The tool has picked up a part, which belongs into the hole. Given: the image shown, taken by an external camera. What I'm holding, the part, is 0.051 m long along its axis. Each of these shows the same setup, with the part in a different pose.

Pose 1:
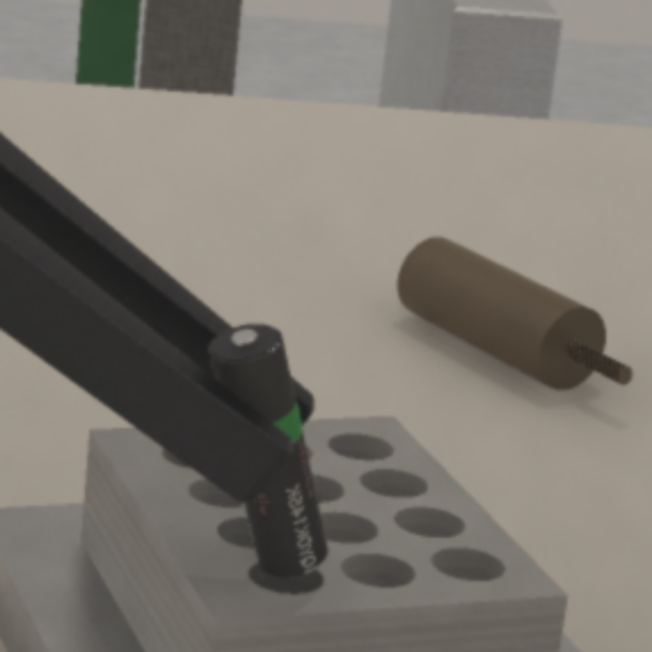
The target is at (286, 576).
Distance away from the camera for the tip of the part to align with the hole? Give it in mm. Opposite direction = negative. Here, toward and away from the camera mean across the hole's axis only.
-1.7
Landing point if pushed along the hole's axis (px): (291, 573)
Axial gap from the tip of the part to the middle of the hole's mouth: 3.6 mm

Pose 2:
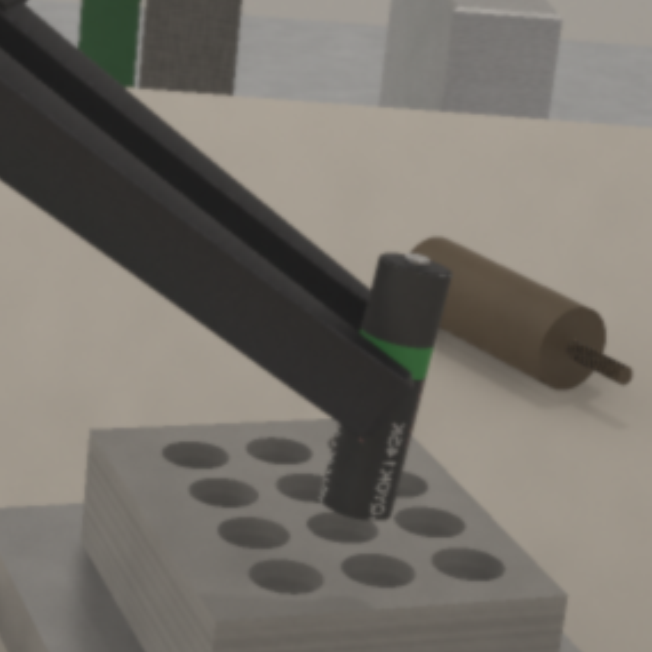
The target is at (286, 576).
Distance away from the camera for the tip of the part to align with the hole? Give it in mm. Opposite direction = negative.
2.3
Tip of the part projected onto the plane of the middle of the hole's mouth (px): (345, 589)
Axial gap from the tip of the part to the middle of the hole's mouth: 17.5 mm

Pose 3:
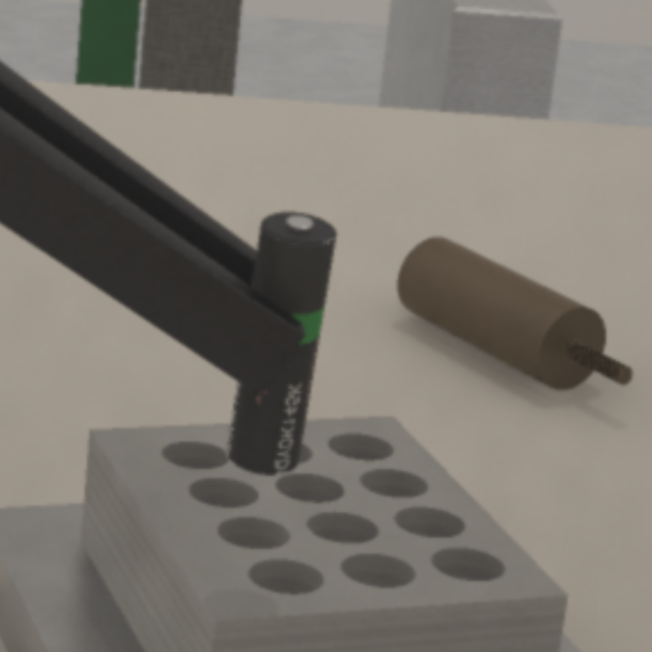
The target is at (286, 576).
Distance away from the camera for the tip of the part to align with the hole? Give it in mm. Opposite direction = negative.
-0.8
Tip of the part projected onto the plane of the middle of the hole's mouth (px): (251, 570)
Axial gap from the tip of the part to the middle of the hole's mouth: 24.6 mm

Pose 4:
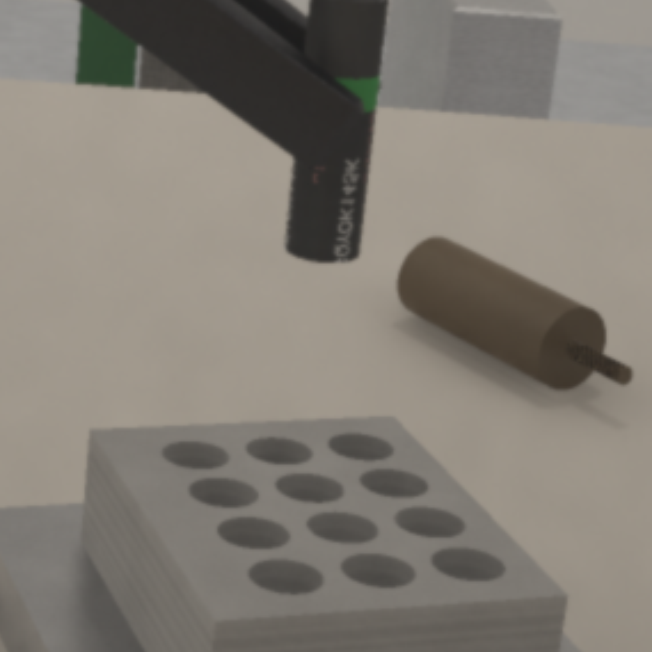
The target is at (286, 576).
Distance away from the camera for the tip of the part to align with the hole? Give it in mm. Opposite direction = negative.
0.0
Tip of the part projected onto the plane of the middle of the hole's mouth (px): (286, 576)
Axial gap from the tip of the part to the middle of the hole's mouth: 67.9 mm

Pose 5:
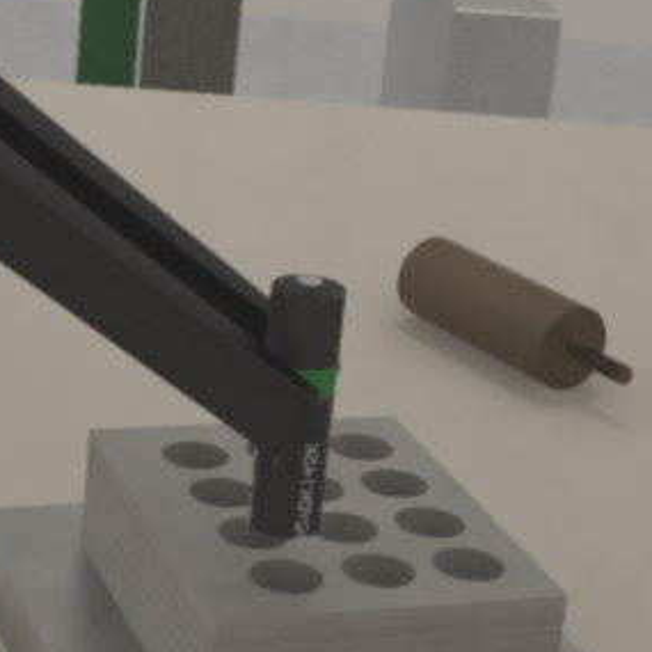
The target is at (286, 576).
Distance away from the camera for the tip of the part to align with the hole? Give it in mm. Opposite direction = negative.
-0.3
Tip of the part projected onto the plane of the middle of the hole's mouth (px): (277, 574)
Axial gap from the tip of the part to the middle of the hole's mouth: 11.0 mm

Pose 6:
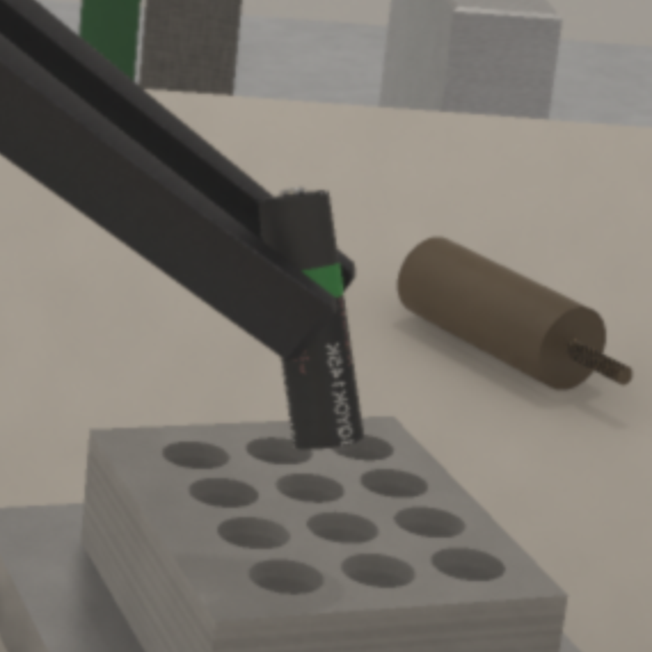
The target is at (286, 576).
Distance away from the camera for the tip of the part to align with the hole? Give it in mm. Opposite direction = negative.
-11.4
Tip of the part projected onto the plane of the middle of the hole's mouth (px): (316, 554)
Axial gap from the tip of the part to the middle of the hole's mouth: 24.7 mm

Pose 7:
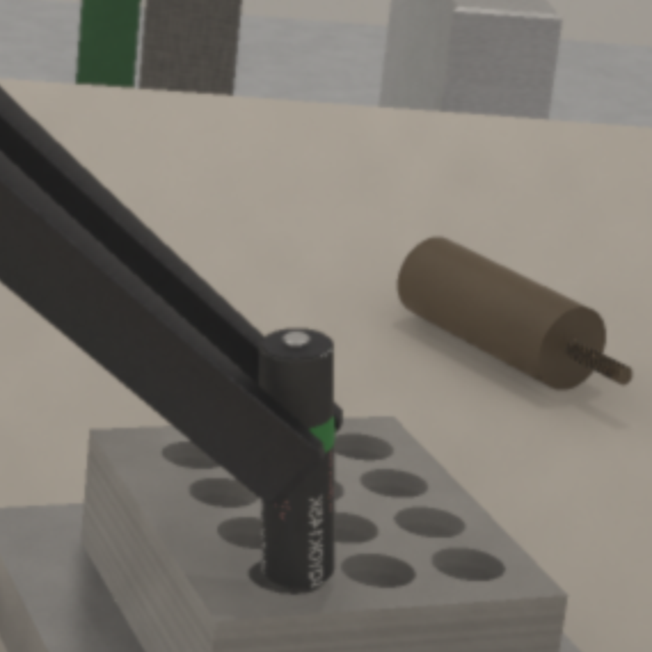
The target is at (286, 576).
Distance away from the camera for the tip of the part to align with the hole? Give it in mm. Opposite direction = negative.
0.7
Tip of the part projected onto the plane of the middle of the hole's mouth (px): (297, 579)
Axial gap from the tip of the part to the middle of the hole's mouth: 2.1 mm
